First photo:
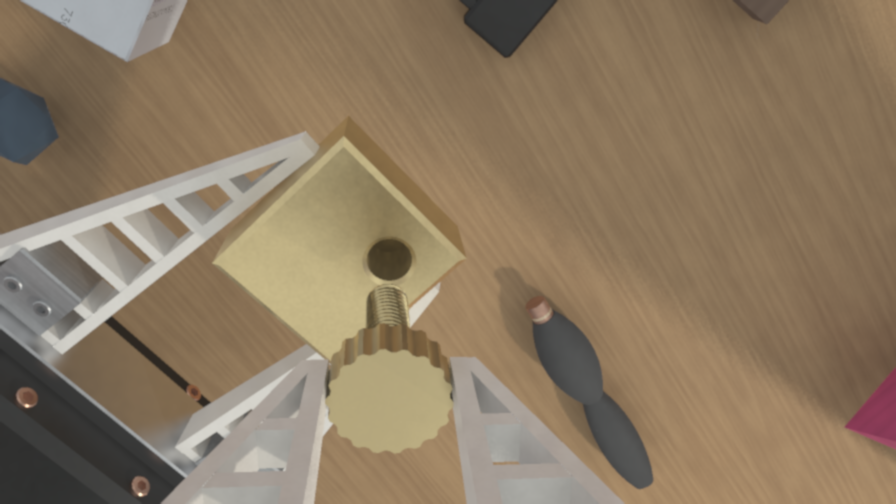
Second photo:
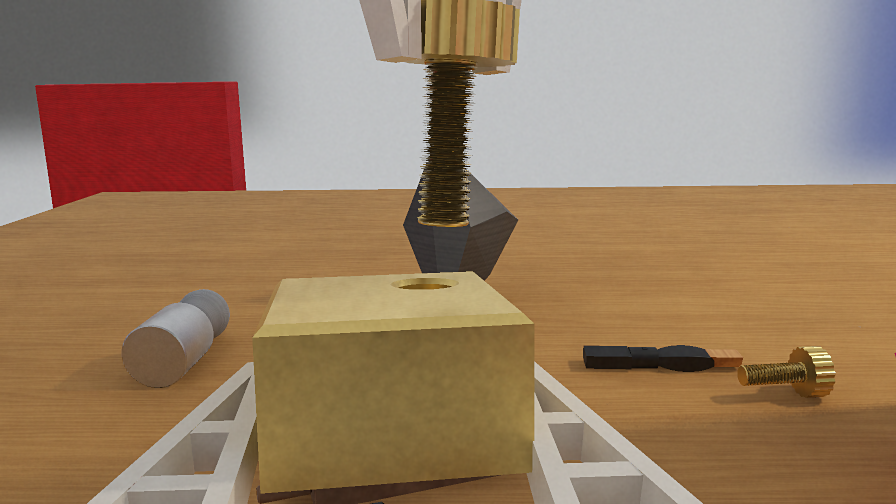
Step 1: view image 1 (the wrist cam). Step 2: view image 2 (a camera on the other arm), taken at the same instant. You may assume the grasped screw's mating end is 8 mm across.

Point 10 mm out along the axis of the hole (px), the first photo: [389, 282]
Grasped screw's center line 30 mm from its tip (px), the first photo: [389, 399]
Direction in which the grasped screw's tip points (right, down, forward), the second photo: [-0.04, 0.98, 0.17]
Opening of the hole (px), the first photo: [389, 261]
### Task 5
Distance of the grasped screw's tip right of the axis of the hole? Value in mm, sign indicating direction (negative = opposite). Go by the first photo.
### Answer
-0.6
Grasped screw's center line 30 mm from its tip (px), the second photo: [452, 16]
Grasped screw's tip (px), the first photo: [387, 301]
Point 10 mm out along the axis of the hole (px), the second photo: [423, 219]
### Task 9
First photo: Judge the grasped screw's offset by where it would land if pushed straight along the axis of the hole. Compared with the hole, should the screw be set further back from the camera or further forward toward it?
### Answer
Further forward
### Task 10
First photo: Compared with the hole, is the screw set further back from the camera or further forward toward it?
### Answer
Further back
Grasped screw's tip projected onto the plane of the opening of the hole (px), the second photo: [444, 286]
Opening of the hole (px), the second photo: [424, 283]
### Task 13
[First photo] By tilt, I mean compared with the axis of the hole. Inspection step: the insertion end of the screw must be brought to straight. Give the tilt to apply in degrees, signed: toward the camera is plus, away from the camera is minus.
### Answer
-4°
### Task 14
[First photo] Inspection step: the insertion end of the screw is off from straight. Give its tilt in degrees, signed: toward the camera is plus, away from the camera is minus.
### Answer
4°
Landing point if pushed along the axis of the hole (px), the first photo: [386, 280]
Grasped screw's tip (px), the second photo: [443, 223]
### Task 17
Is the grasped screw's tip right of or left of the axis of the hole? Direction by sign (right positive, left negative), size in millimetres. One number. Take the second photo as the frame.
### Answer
3.0
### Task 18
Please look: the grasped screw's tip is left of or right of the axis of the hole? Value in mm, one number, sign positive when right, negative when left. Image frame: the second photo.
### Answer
3.0
